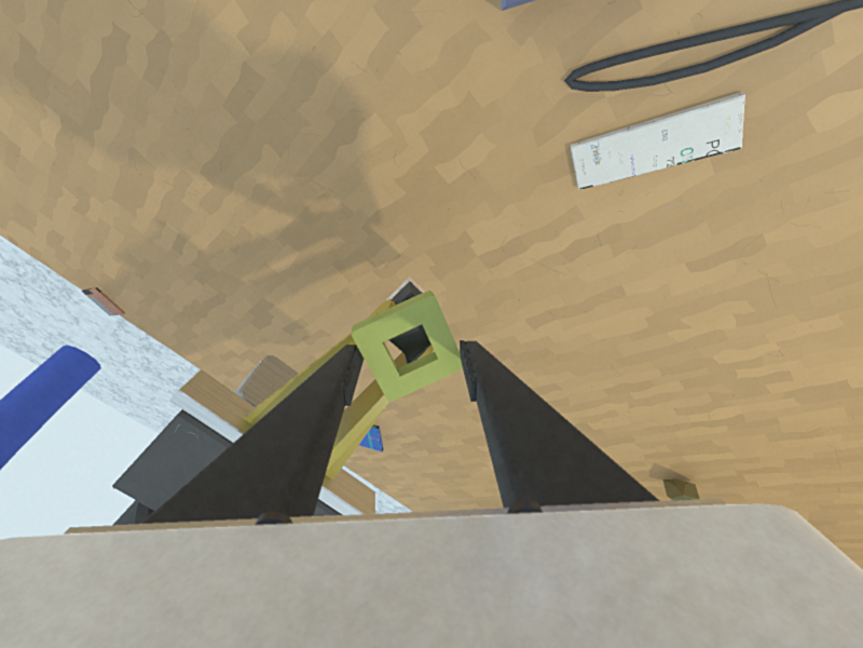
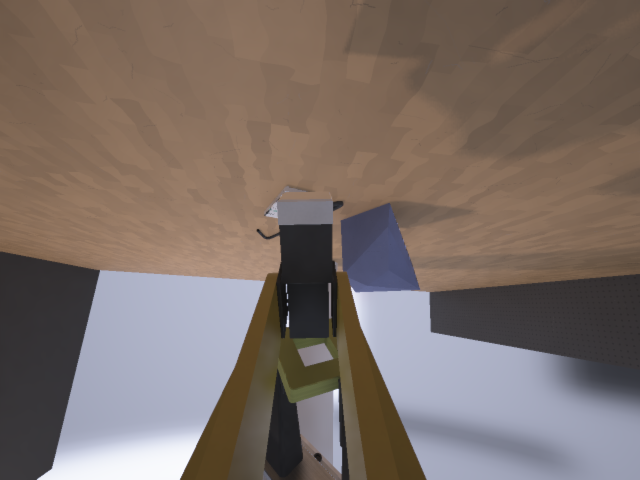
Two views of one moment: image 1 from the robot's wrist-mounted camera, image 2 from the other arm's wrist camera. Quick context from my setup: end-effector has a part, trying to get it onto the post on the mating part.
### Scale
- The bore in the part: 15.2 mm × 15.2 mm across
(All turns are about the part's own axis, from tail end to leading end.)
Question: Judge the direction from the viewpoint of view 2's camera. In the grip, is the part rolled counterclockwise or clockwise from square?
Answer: clockwise

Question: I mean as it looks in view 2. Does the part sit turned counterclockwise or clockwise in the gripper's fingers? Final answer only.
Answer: clockwise

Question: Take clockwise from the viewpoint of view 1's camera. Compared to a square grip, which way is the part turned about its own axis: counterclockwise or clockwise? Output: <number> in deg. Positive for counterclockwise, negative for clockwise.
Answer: 21

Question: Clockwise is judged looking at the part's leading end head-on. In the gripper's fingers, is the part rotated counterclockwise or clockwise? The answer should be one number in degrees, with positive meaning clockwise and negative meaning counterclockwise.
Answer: 21
